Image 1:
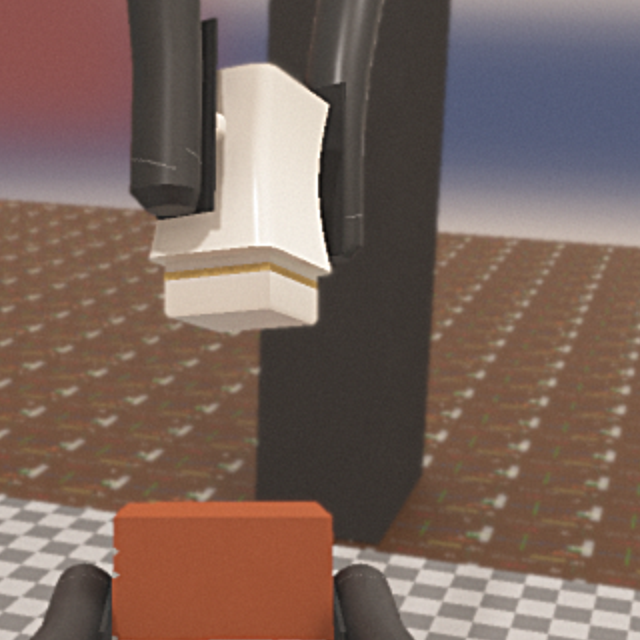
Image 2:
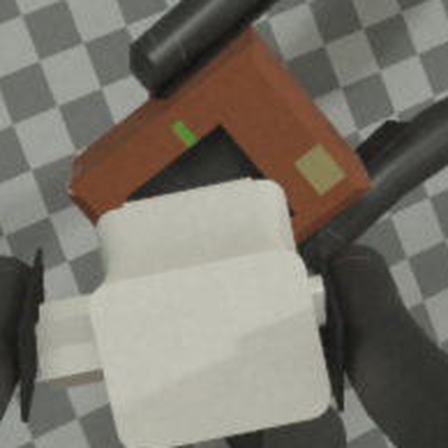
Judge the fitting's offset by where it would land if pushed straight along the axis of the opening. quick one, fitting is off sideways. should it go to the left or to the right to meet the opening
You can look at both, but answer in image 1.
to the left

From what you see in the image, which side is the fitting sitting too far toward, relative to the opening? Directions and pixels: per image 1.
The right

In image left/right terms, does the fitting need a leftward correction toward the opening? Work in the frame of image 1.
Yes
